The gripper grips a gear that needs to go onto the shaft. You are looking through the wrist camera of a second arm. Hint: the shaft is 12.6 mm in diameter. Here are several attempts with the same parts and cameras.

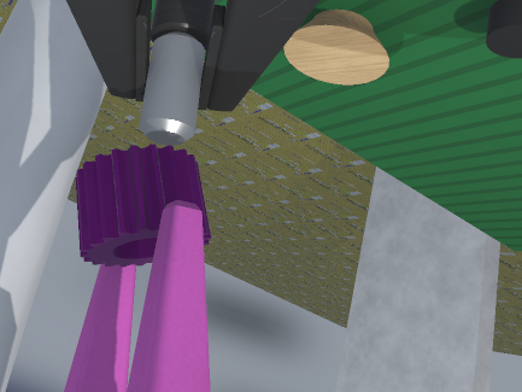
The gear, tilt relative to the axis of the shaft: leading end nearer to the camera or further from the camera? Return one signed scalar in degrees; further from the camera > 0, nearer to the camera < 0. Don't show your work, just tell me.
7
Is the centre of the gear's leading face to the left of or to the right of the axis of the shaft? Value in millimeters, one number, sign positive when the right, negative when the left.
-5.1

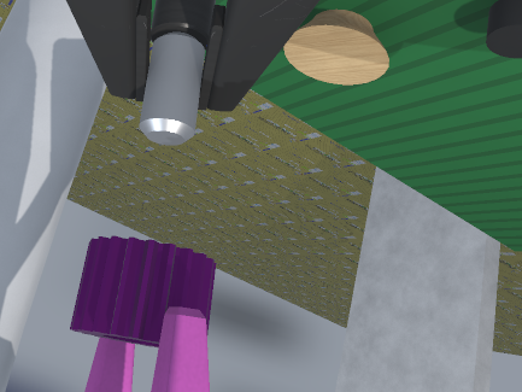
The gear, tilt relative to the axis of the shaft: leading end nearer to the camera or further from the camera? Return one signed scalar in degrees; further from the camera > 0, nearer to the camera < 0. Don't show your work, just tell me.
1
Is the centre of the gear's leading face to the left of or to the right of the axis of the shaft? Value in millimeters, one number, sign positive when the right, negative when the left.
0.8

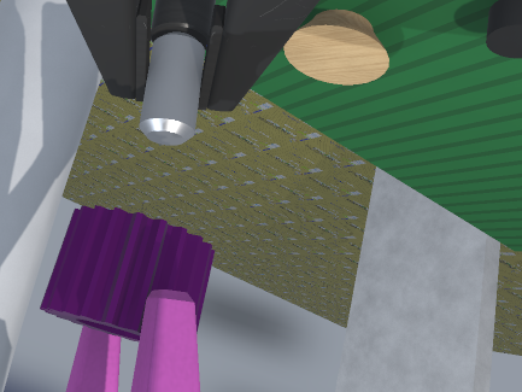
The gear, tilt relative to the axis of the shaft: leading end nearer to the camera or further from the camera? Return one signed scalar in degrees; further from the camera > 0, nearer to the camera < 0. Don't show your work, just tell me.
2
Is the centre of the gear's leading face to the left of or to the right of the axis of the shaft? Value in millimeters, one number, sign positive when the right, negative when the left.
-1.6

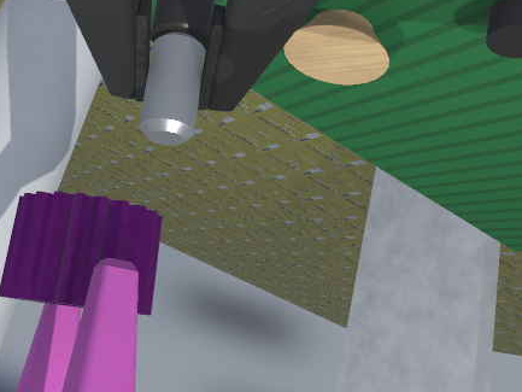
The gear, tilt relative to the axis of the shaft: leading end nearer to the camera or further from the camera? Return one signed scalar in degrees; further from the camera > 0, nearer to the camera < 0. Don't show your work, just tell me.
-3
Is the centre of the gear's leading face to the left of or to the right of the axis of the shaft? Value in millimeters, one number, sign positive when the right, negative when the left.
-12.5

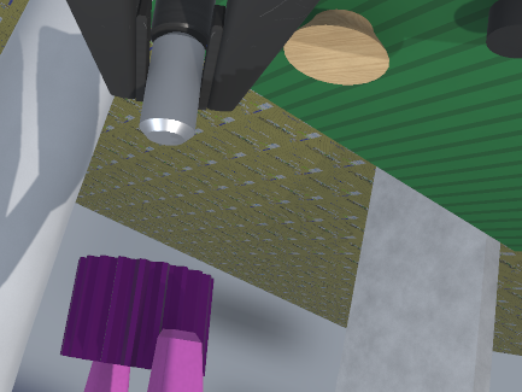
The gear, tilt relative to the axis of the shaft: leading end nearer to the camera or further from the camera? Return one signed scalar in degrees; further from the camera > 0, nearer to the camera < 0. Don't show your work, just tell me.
0
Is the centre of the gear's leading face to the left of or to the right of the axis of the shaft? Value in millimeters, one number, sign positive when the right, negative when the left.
0.0

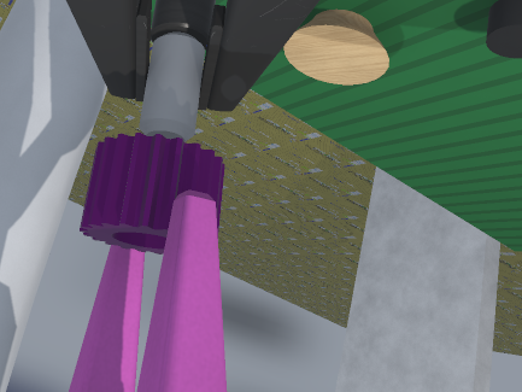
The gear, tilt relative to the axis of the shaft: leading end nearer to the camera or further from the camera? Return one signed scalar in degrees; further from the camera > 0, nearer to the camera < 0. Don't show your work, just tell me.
0
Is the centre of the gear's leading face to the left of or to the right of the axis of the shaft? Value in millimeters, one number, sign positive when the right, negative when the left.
-0.5

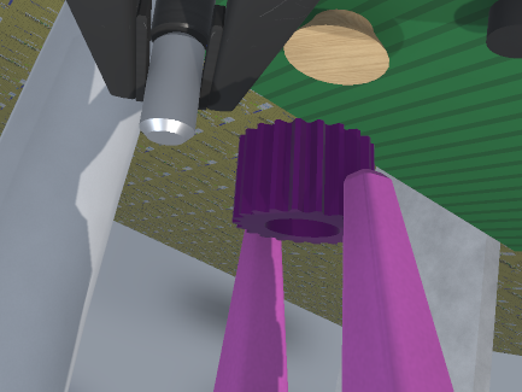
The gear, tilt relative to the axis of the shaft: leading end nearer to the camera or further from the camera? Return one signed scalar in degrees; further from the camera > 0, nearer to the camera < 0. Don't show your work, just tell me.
0
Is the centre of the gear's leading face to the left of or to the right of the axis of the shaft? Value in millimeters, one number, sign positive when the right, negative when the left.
29.7
